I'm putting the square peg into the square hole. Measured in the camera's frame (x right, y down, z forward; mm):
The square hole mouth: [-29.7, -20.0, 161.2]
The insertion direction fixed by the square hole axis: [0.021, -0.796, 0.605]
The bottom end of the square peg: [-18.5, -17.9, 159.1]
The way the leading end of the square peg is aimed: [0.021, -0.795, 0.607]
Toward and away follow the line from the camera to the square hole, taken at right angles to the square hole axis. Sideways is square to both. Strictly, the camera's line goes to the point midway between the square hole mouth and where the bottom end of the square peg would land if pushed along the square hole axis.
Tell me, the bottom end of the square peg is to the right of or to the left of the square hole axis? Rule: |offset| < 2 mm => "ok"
Right

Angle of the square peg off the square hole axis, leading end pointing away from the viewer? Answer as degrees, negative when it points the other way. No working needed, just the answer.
0

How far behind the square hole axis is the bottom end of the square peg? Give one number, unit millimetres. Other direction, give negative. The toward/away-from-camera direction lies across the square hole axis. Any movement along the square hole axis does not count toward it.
-2.9
